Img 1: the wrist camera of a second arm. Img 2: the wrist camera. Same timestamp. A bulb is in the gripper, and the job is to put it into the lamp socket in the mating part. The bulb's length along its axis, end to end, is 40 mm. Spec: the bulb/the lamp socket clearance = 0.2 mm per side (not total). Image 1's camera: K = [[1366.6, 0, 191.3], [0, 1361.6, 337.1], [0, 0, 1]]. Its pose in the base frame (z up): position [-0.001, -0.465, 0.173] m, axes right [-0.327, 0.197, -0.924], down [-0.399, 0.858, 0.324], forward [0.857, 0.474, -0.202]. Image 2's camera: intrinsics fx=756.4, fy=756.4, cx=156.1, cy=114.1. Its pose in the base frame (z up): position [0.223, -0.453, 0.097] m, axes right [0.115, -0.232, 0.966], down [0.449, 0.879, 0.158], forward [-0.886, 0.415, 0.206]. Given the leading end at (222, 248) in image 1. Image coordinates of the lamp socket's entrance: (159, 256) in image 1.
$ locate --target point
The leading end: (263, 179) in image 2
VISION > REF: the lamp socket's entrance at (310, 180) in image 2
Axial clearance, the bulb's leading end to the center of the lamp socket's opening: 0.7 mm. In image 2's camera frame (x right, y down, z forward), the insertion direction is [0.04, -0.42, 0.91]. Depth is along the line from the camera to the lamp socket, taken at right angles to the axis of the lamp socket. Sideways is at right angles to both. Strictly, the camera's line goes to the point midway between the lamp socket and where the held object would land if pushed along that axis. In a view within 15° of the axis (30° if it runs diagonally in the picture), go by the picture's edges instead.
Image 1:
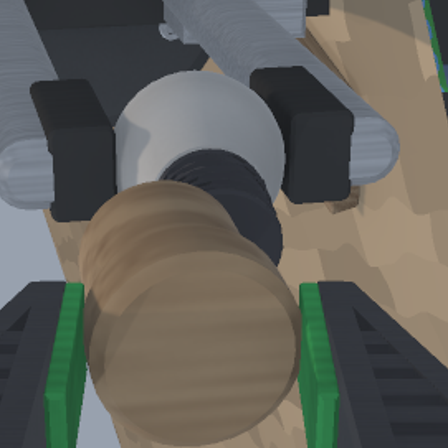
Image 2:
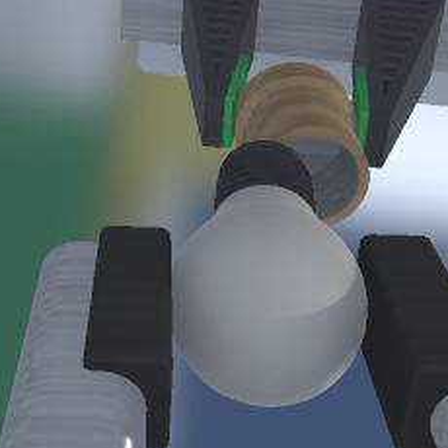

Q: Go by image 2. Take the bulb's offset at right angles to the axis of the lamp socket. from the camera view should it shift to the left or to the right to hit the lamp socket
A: to the right

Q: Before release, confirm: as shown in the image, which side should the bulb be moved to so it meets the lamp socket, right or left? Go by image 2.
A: Right

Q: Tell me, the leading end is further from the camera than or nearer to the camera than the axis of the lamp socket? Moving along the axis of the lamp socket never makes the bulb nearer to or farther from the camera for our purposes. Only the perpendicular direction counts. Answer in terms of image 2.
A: Nearer

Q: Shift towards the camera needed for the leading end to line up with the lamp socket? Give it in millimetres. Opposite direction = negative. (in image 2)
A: -2.3

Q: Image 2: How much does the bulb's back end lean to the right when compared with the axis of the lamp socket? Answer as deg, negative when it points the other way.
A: -5

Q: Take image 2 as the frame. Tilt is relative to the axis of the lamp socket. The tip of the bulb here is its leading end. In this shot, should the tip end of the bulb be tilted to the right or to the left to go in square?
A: It should be tilted to the left.

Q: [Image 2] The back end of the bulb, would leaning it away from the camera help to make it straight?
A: Yes

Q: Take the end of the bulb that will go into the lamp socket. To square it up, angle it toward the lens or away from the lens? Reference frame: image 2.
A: Toward the lens
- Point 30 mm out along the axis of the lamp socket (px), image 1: (121, 164)
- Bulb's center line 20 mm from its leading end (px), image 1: (203, 183)
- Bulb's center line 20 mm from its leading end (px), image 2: (265, 257)
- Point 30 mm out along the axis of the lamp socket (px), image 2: (350, 312)
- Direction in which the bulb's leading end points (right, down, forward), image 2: [0.12, -0.41, 0.90]
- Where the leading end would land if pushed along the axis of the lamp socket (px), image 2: (263, 177)
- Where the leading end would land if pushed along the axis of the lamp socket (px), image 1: (223, 250)

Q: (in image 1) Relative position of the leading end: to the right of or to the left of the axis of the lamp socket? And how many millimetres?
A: 6.6 mm right

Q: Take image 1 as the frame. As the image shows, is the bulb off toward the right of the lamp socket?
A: Yes
